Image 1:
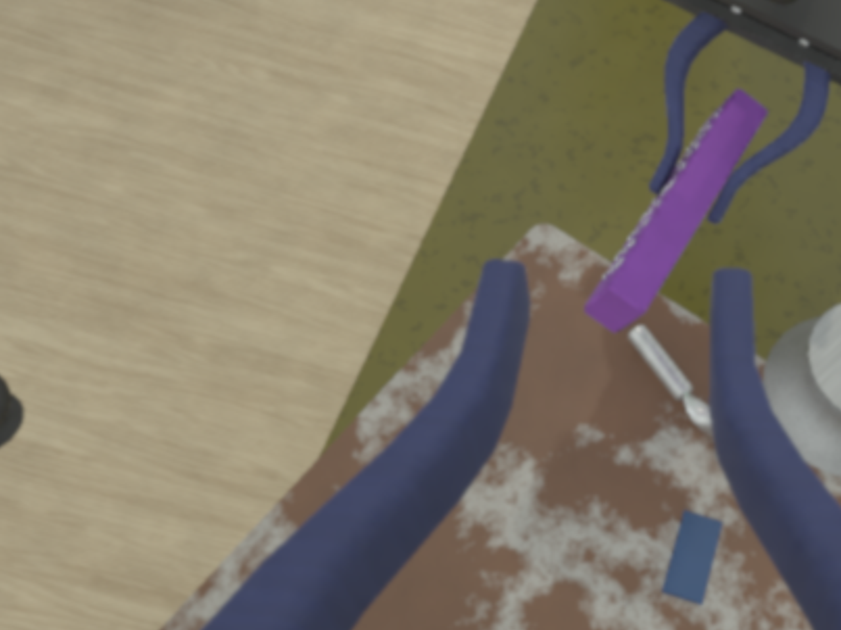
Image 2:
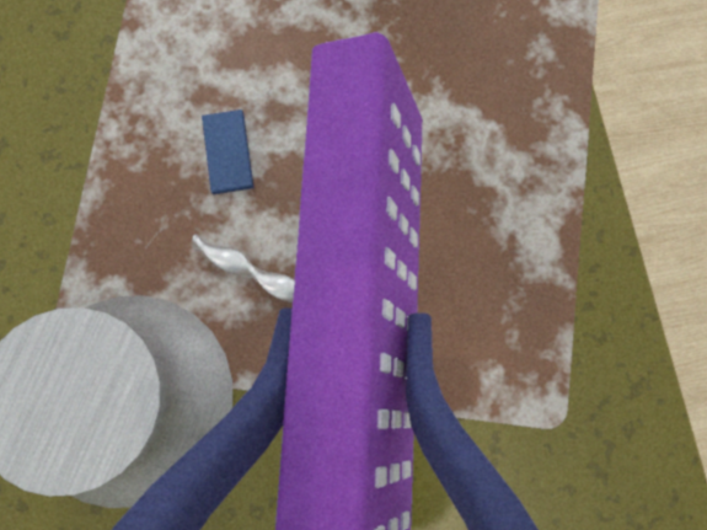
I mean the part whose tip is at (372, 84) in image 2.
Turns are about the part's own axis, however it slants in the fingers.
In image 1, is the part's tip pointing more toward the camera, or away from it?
Toward
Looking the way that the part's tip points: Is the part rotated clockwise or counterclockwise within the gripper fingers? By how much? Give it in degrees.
Counterclockwise, 18°
